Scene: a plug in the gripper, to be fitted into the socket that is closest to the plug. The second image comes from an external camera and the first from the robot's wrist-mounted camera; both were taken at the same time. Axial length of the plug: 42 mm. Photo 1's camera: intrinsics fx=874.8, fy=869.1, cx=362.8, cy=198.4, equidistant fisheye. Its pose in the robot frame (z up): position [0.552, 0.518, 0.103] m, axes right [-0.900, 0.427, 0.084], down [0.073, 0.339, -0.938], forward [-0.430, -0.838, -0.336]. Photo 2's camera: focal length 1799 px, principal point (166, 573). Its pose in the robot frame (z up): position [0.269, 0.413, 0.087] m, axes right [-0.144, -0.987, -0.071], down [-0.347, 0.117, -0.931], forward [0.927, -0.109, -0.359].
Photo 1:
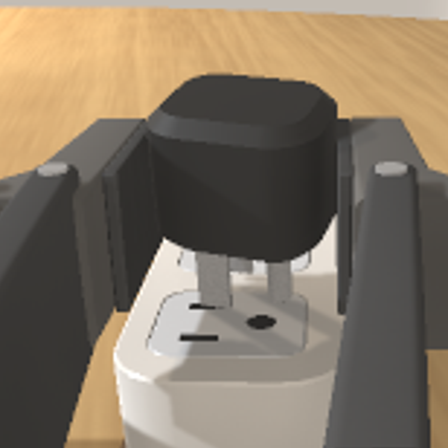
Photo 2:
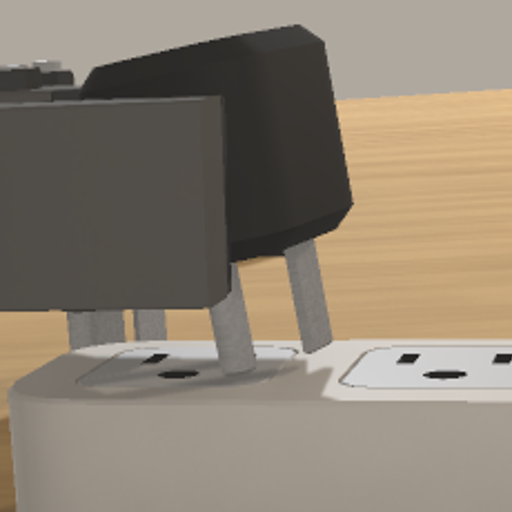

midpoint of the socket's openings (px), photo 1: (230, 321)
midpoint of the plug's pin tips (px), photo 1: (251, 292)
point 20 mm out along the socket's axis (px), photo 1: (224, 223)
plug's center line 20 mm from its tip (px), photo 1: (247, 204)
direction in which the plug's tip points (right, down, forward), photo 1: [-0.02, 0.87, 0.49]
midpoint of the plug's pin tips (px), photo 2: (260, 362)
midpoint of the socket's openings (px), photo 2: (189, 365)
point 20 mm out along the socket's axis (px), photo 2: (182, 218)
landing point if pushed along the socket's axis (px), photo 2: (260, 370)
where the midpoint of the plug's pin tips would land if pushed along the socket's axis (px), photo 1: (252, 297)
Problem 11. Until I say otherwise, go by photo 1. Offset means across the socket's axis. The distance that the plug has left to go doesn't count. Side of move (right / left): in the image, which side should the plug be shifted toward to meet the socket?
Left
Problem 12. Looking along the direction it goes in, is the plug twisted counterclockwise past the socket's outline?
No.
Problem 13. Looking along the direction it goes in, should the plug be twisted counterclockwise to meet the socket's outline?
Yes.
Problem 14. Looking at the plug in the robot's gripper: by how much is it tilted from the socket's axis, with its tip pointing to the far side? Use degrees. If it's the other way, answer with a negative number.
9
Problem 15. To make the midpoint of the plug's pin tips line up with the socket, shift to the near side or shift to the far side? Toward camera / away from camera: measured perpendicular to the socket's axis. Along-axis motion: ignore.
near side
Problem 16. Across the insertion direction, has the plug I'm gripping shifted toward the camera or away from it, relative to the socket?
It has shifted away from the camera.
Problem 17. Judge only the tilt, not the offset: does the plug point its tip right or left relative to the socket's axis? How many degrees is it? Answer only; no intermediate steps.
1° right
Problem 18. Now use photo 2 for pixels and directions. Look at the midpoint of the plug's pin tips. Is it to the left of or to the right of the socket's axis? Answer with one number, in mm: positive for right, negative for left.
9.6
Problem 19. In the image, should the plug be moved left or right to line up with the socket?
Left
